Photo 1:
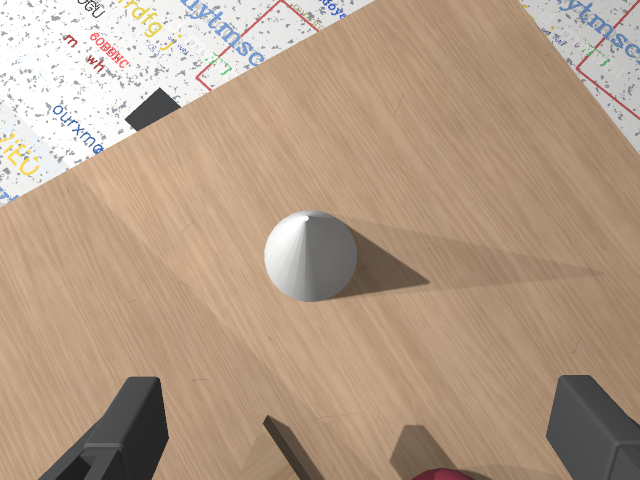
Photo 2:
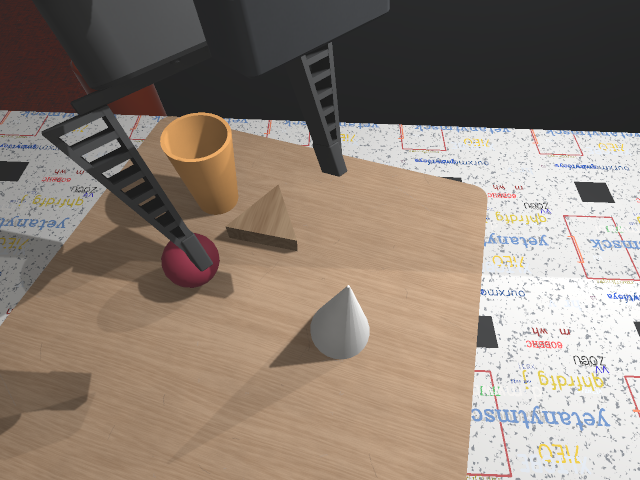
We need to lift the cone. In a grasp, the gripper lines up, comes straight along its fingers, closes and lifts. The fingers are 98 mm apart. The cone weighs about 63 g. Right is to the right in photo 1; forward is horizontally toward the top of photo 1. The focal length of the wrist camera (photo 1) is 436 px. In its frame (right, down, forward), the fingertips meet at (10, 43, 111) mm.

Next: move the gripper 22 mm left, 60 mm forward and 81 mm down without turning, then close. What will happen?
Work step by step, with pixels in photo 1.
Open fingertips: (187, 237) and (399, 236)
Their height above the table: 48 mm
Way in: clear.
The fingers overlap it by 28 mm from their tips.
Width at the pads: 26 mm
Once gripped, the pads press on it about 20° from head-on.
Weight: about 63 g
Center of mass: (309, 248)
The pads can hold that.
Answer: It's held firmly, and lifts cleanly.

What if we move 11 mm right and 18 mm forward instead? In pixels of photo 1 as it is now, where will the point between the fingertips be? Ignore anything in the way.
(397, 335)

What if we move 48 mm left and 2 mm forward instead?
(168, 400)

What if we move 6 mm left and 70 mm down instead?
(328, 373)

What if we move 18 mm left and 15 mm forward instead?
(289, 345)
